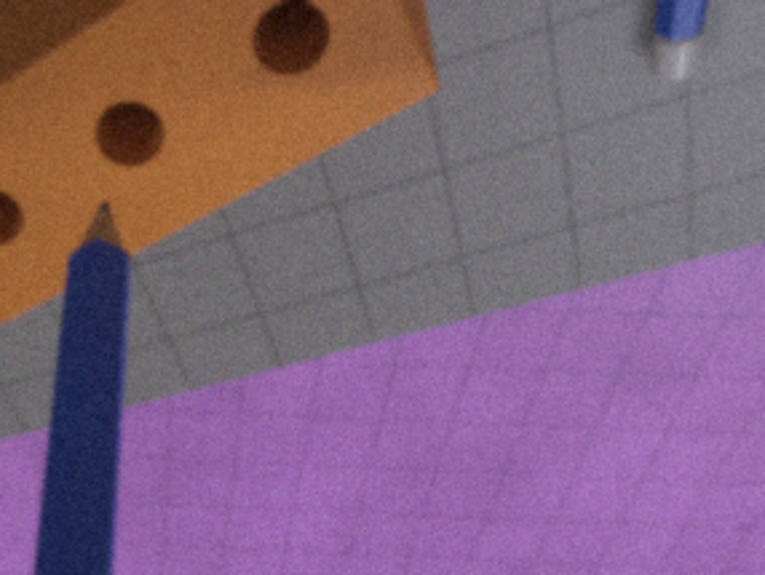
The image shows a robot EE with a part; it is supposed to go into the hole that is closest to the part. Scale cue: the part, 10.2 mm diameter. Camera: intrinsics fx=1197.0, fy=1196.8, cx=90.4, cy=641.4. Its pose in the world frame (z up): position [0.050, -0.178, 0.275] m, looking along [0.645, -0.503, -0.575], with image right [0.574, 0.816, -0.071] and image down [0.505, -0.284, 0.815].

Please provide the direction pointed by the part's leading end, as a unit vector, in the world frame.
[0.02, -0.03, -1.00]
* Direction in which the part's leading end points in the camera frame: [0.05, -0.80, 0.60]
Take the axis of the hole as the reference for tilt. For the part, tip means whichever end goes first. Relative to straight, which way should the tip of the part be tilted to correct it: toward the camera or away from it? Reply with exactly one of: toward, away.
toward
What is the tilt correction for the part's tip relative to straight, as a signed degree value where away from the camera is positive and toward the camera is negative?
-2°
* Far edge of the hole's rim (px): (126, 166)
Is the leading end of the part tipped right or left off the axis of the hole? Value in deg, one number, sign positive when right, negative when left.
-1
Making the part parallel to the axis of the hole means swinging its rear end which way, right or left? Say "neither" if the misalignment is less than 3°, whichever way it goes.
neither
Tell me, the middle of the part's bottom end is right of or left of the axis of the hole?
Left
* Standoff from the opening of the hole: 26 mm
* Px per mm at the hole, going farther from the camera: 5.4
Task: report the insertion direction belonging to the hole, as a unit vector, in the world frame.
[0.00, 0.00, -1.00]
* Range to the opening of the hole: 22.4 cm
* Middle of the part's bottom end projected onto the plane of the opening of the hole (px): (114, 109)
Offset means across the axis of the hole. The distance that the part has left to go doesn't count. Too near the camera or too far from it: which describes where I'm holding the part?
Too near the camera.
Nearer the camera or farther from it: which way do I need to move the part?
Farther from it.
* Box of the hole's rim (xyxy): [94, 101, 165, 166]
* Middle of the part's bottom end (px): (104, 203)
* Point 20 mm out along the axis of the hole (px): (123, 204)
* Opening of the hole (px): (129, 134)
